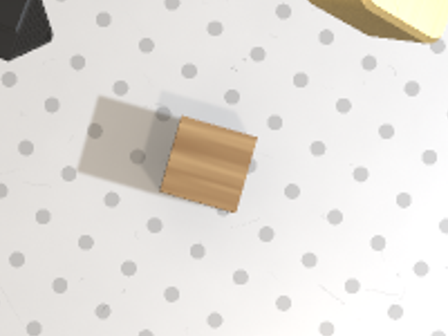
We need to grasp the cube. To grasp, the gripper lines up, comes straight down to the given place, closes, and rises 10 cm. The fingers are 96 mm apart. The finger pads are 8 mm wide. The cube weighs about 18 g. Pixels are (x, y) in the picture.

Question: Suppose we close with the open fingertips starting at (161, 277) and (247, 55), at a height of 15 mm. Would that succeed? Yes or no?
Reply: Yes
